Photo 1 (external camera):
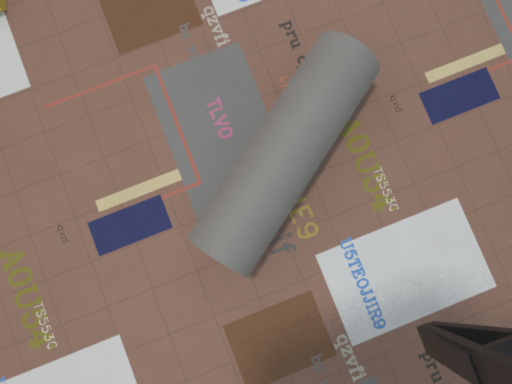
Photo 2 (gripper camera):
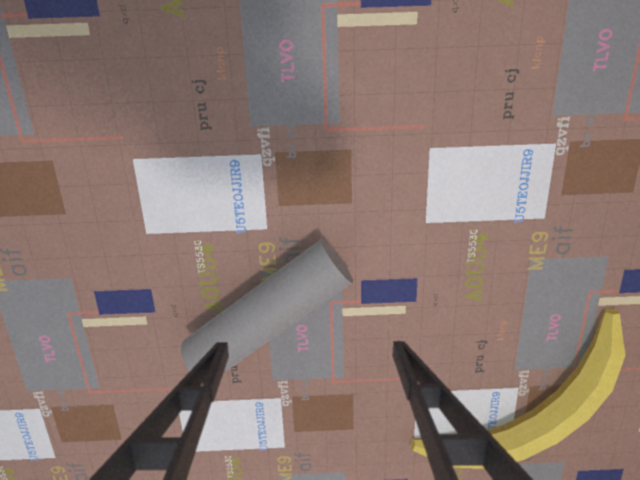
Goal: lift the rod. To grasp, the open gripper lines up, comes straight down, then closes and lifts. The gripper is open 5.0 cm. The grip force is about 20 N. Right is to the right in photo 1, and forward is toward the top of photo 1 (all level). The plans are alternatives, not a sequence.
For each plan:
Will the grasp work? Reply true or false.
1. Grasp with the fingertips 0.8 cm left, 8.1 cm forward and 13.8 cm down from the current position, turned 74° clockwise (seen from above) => false
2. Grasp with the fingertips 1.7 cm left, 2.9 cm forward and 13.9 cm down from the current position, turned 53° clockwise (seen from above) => true
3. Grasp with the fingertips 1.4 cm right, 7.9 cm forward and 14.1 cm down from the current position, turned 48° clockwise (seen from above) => true
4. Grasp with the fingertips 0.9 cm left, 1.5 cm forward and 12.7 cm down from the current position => false
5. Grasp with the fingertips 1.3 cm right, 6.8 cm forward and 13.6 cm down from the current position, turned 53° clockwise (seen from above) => true
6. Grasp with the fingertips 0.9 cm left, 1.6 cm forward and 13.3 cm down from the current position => false
